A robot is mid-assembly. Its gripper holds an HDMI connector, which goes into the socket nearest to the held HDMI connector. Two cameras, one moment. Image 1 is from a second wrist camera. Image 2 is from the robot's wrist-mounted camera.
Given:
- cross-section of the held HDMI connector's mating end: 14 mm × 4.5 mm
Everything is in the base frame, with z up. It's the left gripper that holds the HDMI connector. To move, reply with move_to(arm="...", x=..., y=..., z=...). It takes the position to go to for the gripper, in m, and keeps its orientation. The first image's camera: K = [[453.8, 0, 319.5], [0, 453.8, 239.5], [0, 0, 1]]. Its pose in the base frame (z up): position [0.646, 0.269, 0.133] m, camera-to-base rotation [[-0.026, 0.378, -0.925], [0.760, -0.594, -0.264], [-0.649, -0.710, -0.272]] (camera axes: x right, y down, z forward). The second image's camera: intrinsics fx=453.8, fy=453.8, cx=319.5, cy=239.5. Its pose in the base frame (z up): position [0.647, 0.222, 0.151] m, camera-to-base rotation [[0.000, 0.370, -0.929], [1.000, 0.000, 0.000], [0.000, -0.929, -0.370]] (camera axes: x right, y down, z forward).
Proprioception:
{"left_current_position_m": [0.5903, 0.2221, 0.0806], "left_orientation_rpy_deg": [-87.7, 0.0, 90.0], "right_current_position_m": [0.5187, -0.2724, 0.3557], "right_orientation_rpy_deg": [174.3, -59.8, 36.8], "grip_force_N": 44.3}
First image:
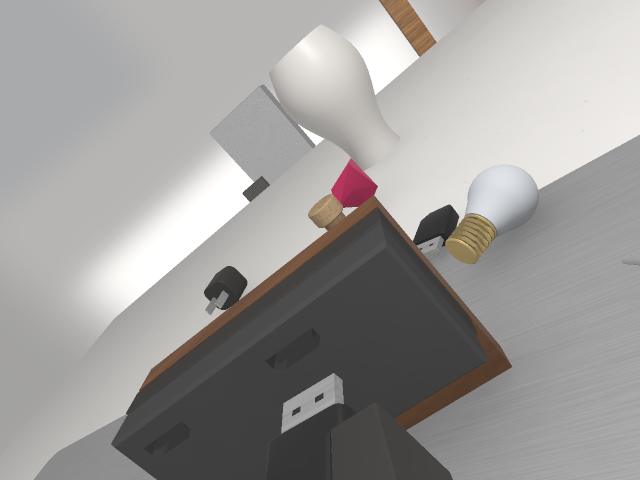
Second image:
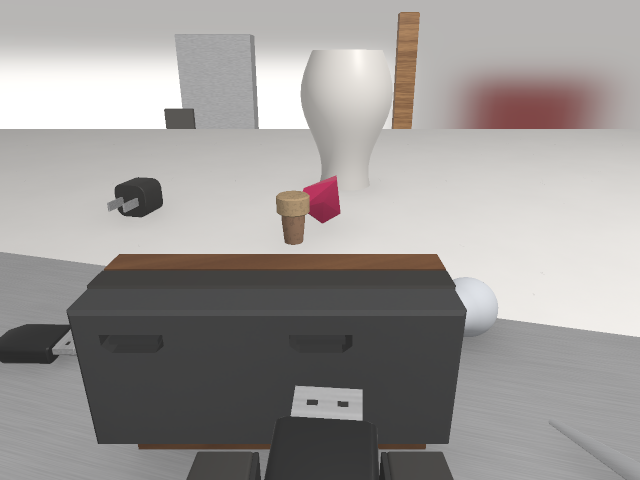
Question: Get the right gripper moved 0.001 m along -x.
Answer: move_to(arm="right", x=0.5177, y=-0.2724, z=0.3557)

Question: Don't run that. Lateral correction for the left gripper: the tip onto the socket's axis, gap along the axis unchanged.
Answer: move_to(arm="left", x=0.5903, y=0.2204, z=0.0863)
